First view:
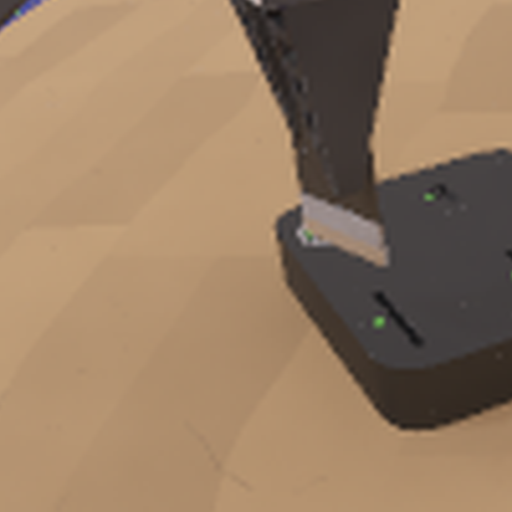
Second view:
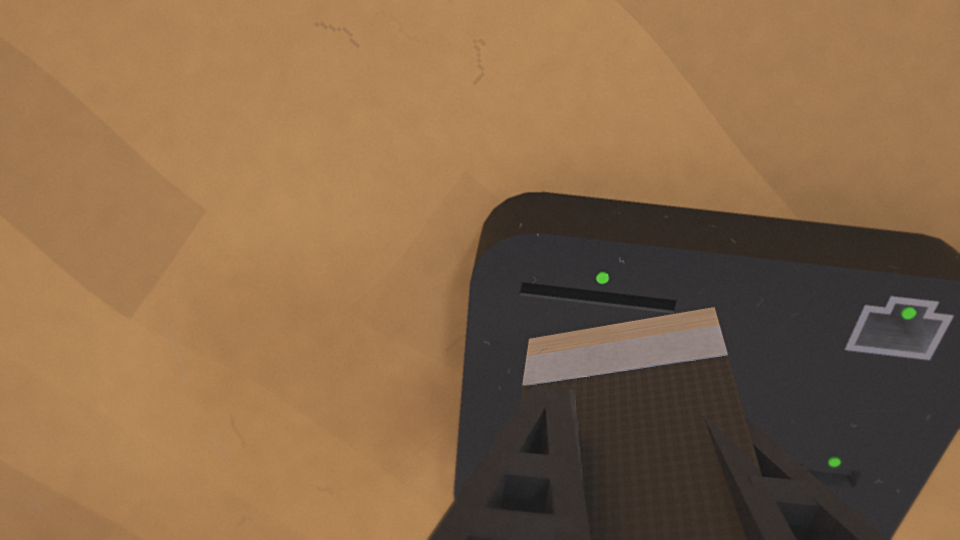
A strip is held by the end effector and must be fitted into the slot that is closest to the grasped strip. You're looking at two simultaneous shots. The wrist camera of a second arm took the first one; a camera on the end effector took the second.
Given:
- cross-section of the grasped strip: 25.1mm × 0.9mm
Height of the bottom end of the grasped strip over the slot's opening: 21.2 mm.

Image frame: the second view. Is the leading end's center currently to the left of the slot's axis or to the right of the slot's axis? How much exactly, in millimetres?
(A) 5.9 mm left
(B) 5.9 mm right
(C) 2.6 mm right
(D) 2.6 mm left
C
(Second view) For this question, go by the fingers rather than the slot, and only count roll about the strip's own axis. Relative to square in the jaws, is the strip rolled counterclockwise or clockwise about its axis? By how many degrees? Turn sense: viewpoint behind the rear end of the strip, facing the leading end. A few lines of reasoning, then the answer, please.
Across its leading end, its midline runs from (530, 341) to (713, 310)
Square in the fingers, that would run from (528, 313) to (711, 340)
So it's rolled about 22° counterclockwise
Final answer: 22 degrees counterclockwise
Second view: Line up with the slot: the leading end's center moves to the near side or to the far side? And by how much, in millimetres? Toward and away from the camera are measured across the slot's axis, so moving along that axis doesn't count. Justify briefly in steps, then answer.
The second view: leading end at (618, 326), slot at (598, 297)
The first view: leading end at (345, 247), slot at (397, 317)
Let g be the gap along the axis, d the offset away from the second view's camera, and s the offset to the right in the second view
s ≈ 2.6 mm
In the second view it looks 4.1 mm out along the axis: 0.55 g + 0.84 d - 0.02 s = 4.1
In the first view it looks 16.5 mm out along the axis: 0.85 g + 0.29 d + 0.44 s = 16.5
Solving: g = 21.1 mm, d = -8.9 mm
Final answer: 8.9 mm to the far side
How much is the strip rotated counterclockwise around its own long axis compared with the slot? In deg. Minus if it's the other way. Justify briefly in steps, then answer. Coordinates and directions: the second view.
Across its leading end, its midline runs from (530, 341) to (713, 310)
Matched to the slot, that would run from (528, 313) to (711, 340)
So it's rolled about 22° counterclockwise
Final answer: 22
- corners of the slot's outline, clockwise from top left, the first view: (372, 293), (380, 290), (424, 343), (416, 346)
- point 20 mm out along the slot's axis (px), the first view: (385, 240)
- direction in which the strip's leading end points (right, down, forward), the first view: [0.03, 0.82, 0.57]
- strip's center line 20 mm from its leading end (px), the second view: (624, 431)
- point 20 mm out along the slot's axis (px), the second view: (605, 373)
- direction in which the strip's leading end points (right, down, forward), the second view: [0.14, -0.50, 0.85]
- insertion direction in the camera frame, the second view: [0.09, -0.51, 0.86]
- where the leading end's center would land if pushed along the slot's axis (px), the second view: (608, 250)
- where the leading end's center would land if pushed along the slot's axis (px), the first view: (359, 329)
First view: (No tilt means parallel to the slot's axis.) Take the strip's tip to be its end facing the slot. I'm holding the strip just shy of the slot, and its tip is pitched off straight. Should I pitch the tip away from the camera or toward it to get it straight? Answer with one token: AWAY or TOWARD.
TOWARD
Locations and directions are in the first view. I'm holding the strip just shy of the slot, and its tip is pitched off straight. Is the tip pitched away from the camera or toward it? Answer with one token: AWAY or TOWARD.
AWAY
